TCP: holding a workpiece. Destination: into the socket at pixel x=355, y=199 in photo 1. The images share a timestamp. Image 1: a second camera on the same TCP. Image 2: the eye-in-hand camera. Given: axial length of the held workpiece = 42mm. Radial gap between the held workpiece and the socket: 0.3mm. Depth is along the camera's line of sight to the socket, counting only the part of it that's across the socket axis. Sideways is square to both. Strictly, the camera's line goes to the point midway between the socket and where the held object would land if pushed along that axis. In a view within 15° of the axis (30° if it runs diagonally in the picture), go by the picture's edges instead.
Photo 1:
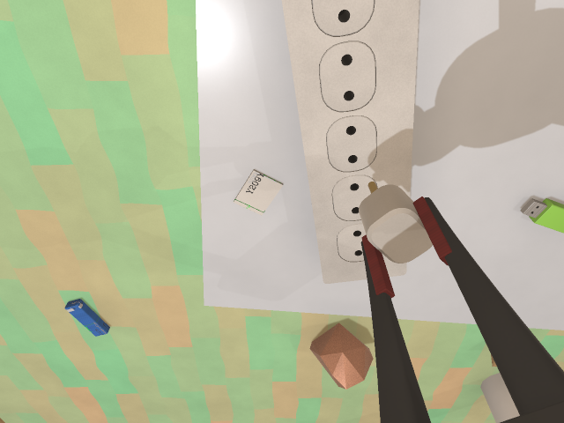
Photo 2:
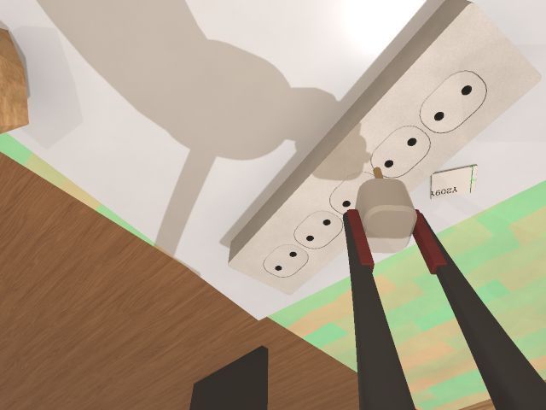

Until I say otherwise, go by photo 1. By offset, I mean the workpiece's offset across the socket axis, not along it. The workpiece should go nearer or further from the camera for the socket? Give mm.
Further, 15 mm.
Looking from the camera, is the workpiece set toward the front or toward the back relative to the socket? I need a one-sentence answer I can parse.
It is set toward the front.
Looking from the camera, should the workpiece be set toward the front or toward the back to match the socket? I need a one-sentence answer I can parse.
It should be set toward the back.
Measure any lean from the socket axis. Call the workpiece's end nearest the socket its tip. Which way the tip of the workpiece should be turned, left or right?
It should be turned to the right.
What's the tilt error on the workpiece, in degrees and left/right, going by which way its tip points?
1.8° left
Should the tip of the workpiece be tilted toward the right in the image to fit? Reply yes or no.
yes
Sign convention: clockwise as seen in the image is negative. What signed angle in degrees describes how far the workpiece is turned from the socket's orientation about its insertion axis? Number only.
36.0
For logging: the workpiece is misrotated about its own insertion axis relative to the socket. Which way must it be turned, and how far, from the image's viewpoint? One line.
clockwise 36.0 degrees
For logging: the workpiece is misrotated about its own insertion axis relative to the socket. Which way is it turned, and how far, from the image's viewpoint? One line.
counterclockwise 36.0 degrees
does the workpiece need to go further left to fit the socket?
yes
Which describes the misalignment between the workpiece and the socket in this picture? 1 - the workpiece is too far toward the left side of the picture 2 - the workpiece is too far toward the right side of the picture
2
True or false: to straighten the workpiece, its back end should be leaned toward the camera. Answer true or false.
false
